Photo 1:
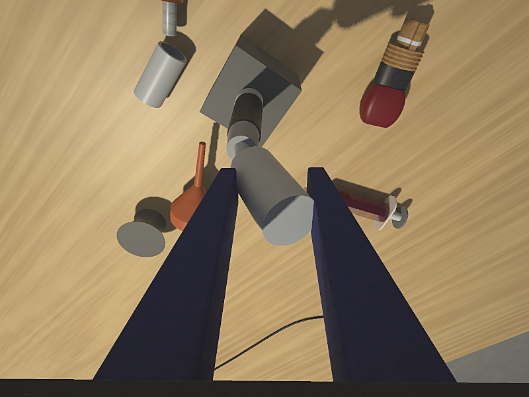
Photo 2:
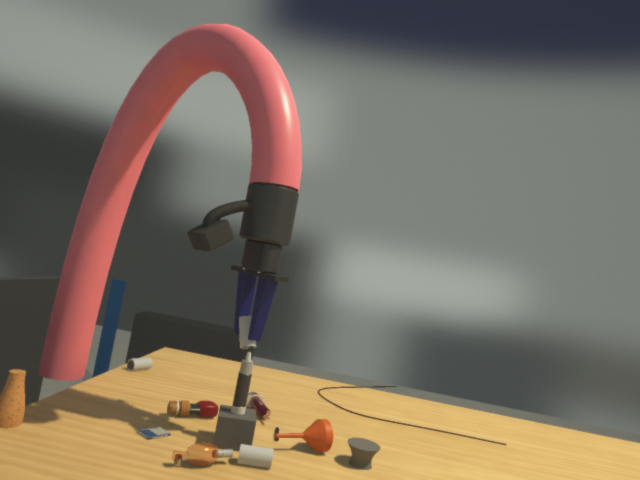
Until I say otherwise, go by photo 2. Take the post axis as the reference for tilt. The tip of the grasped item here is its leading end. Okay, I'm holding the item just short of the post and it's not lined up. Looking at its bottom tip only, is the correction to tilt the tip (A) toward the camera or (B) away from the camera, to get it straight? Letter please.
B
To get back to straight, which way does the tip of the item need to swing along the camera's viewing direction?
Away from the camera
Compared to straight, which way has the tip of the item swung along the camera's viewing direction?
Toward the camera
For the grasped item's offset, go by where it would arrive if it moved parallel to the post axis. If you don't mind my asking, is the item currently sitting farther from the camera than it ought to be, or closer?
farther
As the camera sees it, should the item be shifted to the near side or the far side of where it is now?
the near side
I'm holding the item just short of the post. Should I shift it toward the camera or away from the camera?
I should shift it toward the camera.
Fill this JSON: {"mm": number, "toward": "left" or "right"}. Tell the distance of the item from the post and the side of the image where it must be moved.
{"mm": 3, "toward": "right"}
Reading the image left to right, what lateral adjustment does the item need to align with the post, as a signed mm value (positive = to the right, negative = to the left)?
+3 mm
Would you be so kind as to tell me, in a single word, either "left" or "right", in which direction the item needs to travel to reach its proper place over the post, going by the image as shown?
right
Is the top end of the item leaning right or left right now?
Left
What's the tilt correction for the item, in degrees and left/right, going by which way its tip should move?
13° left
